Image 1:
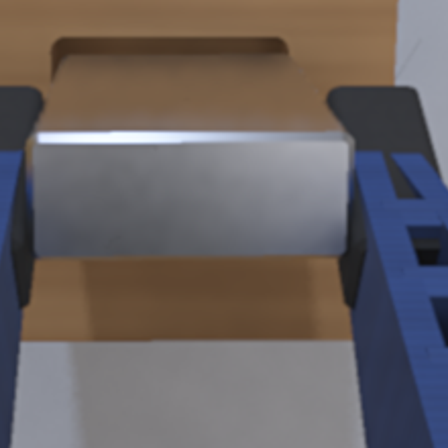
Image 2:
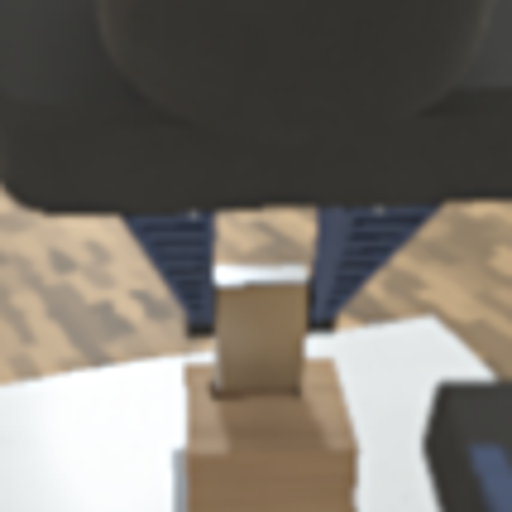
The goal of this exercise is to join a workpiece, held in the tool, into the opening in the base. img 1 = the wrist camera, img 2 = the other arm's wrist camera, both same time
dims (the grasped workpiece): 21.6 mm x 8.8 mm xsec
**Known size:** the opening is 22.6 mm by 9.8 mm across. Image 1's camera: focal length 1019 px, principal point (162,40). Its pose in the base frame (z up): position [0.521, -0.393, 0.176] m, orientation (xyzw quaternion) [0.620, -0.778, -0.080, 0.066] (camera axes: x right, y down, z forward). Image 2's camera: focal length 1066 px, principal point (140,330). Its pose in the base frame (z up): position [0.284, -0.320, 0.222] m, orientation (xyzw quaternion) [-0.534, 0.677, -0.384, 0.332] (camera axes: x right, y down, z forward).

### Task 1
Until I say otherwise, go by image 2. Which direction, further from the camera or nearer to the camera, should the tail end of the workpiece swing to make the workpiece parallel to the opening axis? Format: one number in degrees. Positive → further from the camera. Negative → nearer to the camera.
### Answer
-2
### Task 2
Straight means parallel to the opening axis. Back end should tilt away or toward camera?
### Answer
toward
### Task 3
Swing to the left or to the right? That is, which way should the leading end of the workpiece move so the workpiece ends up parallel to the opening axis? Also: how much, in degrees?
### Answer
right, 1 degree
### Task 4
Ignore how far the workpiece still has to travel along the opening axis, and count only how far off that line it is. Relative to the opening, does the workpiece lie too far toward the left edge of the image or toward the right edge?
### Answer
It lies too far toward the right edge.
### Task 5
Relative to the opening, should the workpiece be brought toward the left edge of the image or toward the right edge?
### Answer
It should be brought toward the left edge.
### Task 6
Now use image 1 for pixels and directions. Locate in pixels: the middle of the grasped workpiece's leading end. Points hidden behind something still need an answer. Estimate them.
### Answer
(177,100)
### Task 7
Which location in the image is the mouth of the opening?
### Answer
(169,86)
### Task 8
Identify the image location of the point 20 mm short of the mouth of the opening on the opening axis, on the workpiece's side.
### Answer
(172,152)
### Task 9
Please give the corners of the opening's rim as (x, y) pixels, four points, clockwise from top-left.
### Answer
(49,36), (289,36), (286,136), (52,136)
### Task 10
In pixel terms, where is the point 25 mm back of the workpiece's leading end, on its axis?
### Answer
(188,183)
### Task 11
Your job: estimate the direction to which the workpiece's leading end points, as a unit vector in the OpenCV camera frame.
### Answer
[-0.02, -0.17, 0.98]
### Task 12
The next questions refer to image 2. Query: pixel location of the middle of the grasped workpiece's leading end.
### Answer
(258,381)
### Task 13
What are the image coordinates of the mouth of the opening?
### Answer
(254,388)
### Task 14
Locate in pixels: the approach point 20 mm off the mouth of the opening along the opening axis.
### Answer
(256,316)
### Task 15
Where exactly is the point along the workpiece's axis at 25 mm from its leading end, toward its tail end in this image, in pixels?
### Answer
(260,287)
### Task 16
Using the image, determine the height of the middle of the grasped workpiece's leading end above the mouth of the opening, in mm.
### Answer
3 mm
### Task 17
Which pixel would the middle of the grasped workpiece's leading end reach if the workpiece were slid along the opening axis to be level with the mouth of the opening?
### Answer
(257,389)
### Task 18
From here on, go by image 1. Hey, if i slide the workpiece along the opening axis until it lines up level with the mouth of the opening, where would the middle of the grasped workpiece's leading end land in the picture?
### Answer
(176,93)
